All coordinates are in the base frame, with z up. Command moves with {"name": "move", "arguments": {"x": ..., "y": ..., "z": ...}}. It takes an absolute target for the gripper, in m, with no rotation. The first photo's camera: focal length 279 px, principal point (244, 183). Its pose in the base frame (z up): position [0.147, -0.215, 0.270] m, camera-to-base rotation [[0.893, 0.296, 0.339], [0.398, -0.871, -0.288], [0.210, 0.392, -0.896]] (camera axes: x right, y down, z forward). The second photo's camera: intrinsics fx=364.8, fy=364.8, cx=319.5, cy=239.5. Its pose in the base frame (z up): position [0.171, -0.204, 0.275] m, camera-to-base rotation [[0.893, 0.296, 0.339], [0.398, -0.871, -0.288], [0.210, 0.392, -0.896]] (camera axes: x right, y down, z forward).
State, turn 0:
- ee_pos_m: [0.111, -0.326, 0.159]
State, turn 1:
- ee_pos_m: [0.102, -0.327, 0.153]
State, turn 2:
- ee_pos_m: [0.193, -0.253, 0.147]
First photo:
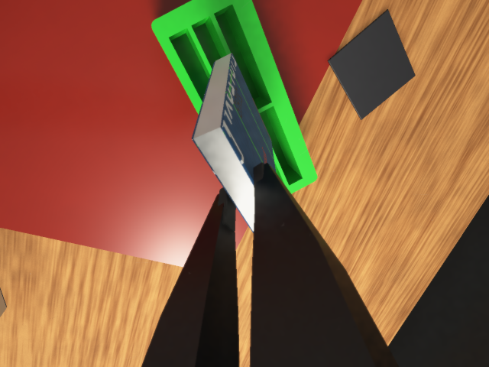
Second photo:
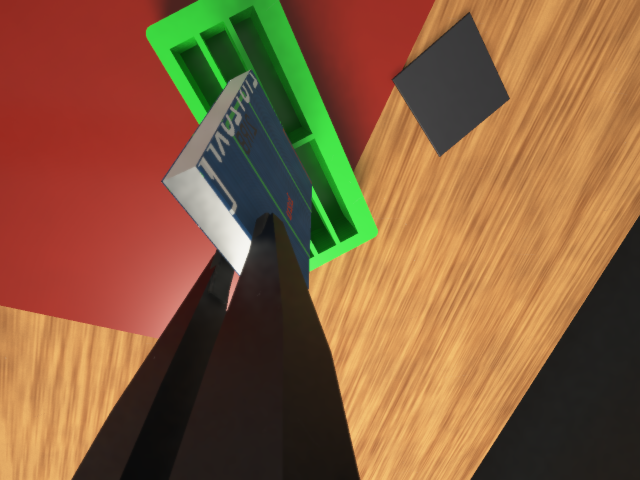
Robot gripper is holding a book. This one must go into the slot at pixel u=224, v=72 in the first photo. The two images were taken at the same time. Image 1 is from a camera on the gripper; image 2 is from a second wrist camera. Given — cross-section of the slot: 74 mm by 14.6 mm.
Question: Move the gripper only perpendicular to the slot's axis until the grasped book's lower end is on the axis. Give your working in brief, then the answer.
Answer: Now at [0.193, -0.253, 0.147]
Move by [-0.022, 0.014, 0.000]
x: 0.193 - 0.022 = 0.171
y: -0.253 + 0.014 = -0.239
z: 0.147 + 0.000 = 0.147
Final answer: {"name": "move", "arguments": {"x": 0.171, "y": -0.239, "z": 0.147}}

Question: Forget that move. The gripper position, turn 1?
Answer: [0.102, -0.327, 0.153]

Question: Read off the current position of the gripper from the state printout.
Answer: [0.193, -0.253, 0.147]

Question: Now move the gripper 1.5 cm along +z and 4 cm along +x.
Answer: {"name": "move", "arguments": {"x": 0.233, "y": -0.253, "z": 0.162}}
